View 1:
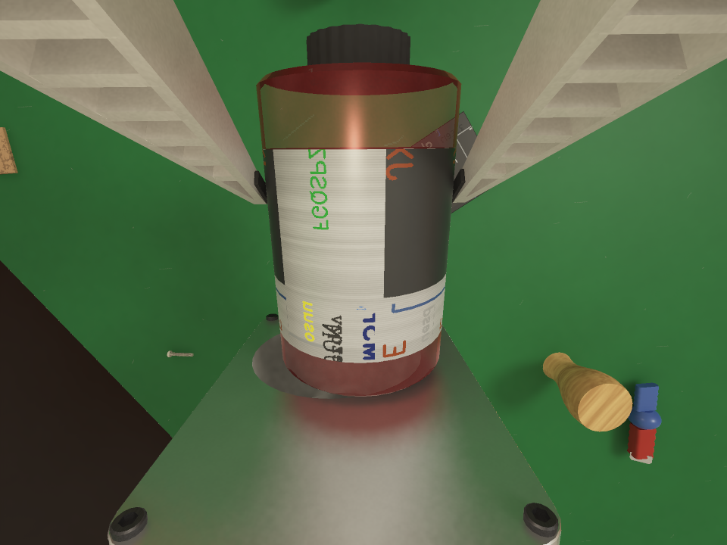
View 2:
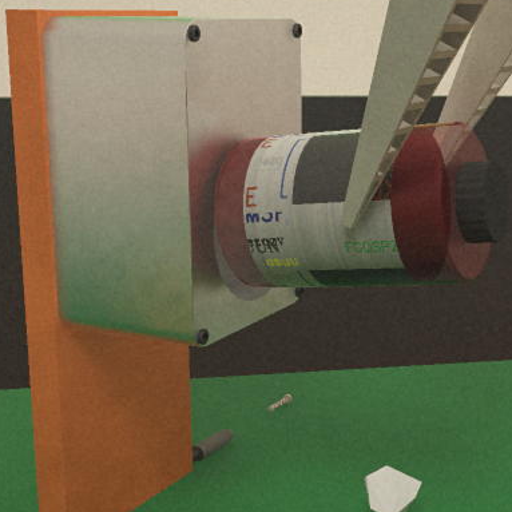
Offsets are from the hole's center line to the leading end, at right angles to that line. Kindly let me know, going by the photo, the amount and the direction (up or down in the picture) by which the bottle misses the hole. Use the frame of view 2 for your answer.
Up, 3 mm
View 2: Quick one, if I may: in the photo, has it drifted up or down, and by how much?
Up, 3 mm
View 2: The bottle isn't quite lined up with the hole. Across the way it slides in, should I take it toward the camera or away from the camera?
away
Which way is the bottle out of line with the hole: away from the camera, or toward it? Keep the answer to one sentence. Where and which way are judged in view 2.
It is out of line toward the camera.
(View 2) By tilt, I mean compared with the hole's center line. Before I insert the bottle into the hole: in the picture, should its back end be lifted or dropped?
Dropped
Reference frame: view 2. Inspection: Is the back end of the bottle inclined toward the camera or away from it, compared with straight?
The back end is inclined 2° toward the camera.
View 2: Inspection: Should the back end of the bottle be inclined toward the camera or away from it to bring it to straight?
The back end should be inclined 2° away from the camera.
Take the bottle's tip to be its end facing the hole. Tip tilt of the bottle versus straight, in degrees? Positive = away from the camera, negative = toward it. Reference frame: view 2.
+2°
